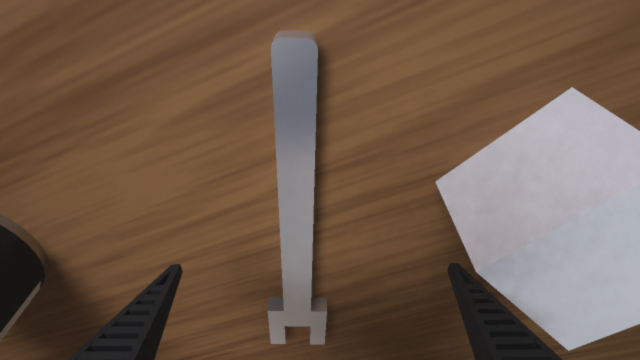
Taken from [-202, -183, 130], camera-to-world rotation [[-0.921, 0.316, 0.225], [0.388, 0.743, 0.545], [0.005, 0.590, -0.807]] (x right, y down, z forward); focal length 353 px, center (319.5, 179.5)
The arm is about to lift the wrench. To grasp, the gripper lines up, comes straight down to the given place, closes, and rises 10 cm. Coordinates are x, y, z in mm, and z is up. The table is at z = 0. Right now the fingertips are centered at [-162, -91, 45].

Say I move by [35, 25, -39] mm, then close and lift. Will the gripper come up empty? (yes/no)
no

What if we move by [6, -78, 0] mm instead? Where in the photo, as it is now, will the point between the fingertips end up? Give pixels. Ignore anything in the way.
[169, 83]

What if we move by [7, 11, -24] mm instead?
[310, 243]

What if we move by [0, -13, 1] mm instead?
[299, 246]
